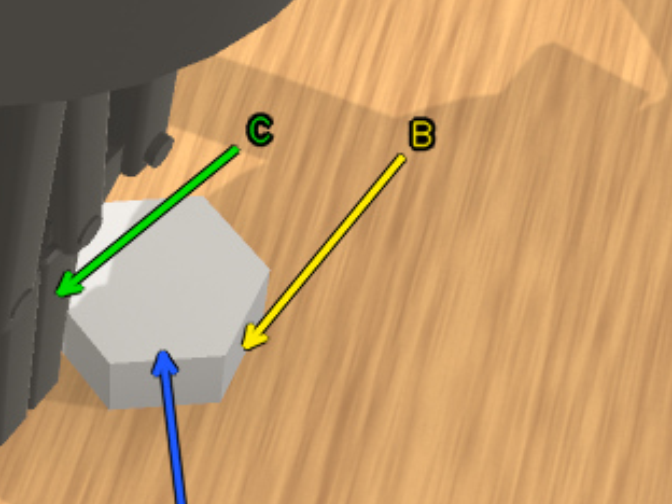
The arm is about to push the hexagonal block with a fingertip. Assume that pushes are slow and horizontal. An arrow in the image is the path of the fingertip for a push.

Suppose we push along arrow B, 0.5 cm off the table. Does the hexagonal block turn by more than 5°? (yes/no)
yes
